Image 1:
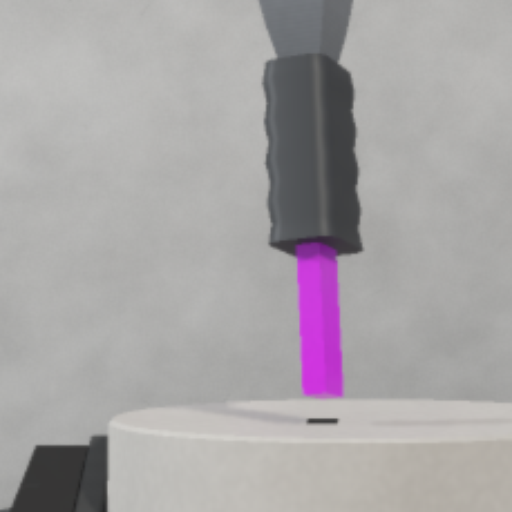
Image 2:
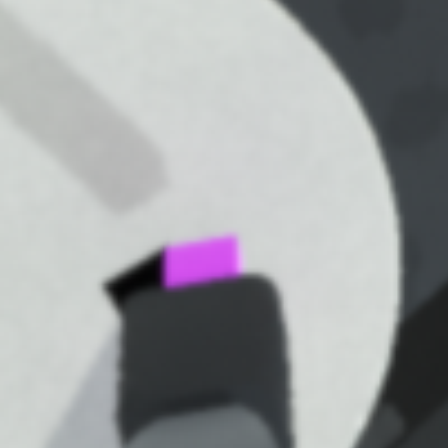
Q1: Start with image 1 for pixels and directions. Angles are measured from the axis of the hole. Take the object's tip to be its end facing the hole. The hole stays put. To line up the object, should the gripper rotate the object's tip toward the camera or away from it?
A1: Rotate the tip 10° away from the camera.
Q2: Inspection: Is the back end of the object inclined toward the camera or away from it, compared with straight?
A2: The back end is inclined 10° away from the camera.
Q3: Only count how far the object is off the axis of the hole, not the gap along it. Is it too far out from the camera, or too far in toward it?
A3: Too far in toward the camera, 3.7 mm.
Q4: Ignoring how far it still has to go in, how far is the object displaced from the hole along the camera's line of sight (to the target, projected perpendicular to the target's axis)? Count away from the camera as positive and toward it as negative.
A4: -3.7 mm
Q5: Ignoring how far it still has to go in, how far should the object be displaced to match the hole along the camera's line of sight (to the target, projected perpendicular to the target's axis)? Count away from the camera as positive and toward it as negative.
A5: +3.7 mm
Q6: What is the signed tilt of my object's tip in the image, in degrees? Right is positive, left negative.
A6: 3°
